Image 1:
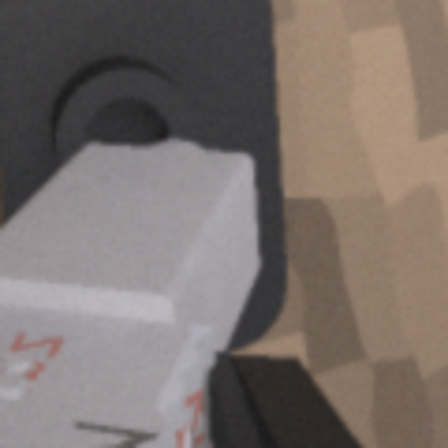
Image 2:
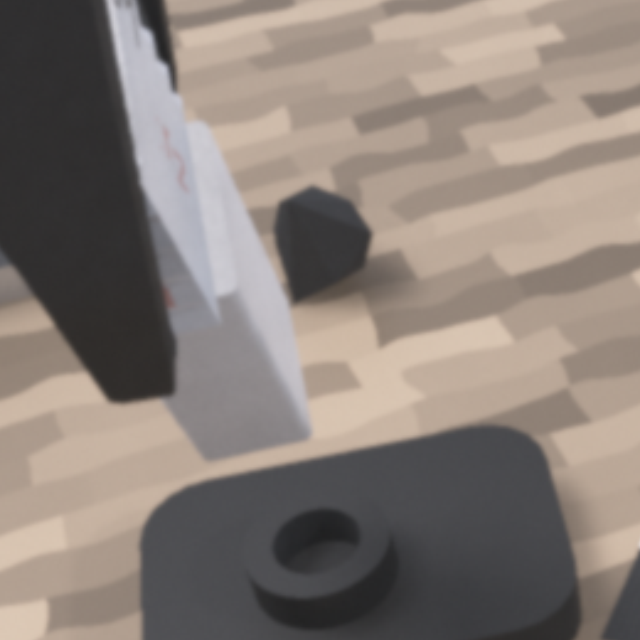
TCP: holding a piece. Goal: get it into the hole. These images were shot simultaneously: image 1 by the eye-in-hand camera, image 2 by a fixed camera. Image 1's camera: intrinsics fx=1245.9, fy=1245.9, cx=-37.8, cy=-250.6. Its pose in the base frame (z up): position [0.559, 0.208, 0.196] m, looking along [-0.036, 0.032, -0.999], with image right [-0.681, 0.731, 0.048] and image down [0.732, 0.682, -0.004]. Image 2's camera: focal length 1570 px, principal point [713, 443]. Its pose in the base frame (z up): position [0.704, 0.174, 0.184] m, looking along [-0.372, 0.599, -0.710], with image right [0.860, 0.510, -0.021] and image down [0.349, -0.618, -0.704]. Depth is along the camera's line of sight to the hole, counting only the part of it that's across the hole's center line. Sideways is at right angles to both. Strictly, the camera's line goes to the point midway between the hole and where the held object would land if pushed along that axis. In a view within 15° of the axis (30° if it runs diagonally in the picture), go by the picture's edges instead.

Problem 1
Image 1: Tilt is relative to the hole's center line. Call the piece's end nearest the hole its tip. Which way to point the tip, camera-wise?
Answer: Toward the camera.
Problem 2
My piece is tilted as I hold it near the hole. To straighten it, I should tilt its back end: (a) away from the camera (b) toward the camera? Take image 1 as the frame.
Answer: a
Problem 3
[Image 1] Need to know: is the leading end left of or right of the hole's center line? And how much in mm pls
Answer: Right, 2.7 mm
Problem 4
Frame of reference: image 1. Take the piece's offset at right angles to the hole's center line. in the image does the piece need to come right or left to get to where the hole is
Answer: left
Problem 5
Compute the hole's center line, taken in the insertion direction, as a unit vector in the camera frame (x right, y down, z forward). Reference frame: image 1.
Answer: [-0.05, 0.00, 1.00]
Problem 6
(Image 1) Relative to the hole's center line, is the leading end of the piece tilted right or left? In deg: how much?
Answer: Right, 20.5°
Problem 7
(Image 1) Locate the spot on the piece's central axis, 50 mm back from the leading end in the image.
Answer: [57, 370]
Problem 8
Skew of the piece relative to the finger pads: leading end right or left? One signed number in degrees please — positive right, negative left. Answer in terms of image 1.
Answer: +19.6
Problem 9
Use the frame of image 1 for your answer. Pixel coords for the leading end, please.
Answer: [181, 189]
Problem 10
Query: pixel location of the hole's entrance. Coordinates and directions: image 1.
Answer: [127, 140]
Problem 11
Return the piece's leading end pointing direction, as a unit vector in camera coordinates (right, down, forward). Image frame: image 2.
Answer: [-0.06, 0.35, 0.94]
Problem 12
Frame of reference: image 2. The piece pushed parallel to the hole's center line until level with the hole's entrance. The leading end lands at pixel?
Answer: [300, 534]
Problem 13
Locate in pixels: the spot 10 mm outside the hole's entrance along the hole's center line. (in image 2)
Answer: [302, 492]
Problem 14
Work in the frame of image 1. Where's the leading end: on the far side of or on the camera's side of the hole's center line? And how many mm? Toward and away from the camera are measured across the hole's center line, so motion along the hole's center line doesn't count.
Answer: Camera's side, 1.0 mm
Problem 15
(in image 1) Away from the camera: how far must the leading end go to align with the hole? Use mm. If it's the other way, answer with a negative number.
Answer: +1.0
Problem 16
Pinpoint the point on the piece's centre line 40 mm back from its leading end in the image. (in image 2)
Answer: [177, 257]
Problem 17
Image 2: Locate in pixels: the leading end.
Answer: [257, 398]
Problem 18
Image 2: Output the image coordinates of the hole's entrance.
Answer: [316, 540]
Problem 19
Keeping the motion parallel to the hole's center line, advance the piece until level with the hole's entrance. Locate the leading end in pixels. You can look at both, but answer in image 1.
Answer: [139, 124]
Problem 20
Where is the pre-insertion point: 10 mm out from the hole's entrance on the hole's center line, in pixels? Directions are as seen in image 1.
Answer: [141, 163]
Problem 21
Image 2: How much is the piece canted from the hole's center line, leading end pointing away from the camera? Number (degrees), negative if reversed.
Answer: +24.3
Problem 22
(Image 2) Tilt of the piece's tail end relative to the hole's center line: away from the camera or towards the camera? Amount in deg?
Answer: Towards, 24.3°
